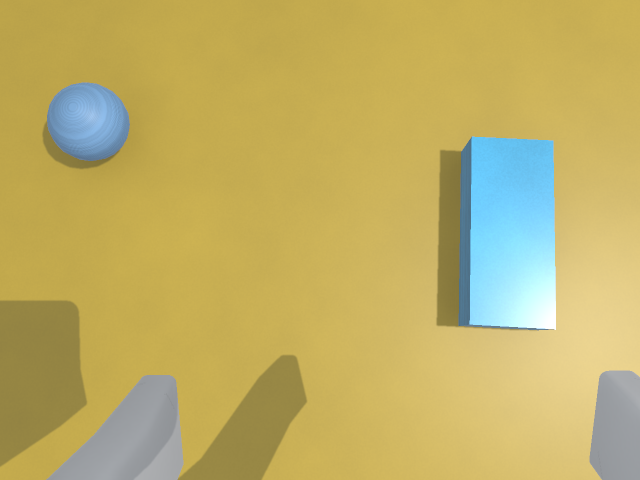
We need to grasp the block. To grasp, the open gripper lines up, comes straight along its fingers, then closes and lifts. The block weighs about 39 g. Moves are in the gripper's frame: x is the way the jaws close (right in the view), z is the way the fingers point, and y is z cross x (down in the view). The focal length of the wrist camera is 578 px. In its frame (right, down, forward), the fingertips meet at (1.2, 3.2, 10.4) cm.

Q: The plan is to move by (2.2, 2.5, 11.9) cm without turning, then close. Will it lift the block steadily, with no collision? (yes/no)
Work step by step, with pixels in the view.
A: Open fingertips: (315, 307) and (506, 305)
Their height above the table: 0.9 cm
Way in: a finger hits the block at (533, 327).
Answer: no
